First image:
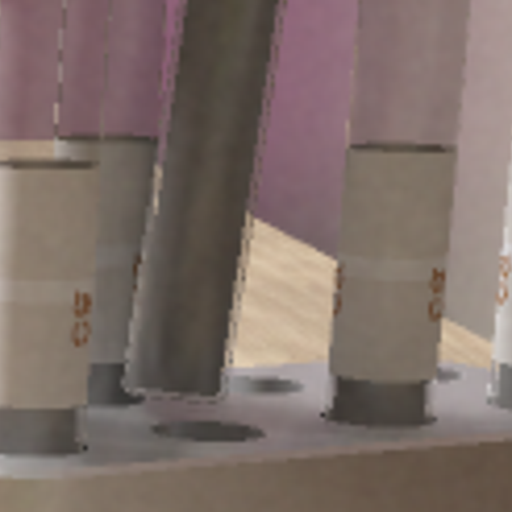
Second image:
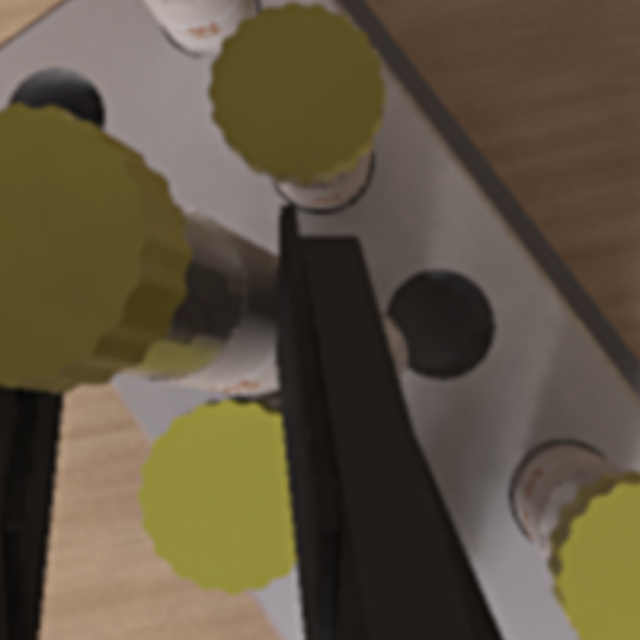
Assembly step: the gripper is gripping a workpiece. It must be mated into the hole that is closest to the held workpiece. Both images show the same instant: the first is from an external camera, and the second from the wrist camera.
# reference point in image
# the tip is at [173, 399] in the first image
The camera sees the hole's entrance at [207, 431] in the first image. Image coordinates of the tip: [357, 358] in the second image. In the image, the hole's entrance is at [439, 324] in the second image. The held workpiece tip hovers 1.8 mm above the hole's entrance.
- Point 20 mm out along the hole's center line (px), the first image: [220, 250]
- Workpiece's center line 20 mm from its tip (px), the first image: [199, 222]
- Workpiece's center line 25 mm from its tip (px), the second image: [313, 343]
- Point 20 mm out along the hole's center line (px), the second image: [447, 323]
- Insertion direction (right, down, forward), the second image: [0.13, 0.20, 0.97]
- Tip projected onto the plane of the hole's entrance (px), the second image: [357, 358]
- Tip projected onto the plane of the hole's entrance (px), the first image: [172, 414]

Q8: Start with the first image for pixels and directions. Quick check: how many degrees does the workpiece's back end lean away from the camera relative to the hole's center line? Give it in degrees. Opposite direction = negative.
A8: +9

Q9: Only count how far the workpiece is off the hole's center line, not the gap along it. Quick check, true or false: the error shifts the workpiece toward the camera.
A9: False

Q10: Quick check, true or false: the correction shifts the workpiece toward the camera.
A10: True

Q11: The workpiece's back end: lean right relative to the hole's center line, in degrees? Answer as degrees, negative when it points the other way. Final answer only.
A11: +4

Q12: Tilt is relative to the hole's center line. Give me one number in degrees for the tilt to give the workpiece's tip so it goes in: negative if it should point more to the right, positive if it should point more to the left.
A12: -4°

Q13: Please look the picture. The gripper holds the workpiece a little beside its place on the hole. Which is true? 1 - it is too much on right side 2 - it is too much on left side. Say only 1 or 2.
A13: 2

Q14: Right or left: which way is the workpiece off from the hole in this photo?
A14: It's off to the left.

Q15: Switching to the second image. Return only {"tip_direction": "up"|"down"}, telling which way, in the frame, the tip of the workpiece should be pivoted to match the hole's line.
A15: {"tip_direction": "up"}

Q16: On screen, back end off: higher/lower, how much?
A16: Higher, 4°

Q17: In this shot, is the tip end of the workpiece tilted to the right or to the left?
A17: It's tilted to the right.

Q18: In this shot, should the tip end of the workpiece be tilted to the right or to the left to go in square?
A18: It should be tilted to the left.

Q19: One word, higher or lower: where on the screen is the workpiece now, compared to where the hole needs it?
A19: lower

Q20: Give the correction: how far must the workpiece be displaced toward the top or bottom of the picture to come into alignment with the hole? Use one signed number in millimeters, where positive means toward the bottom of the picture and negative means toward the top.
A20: -3.8 mm
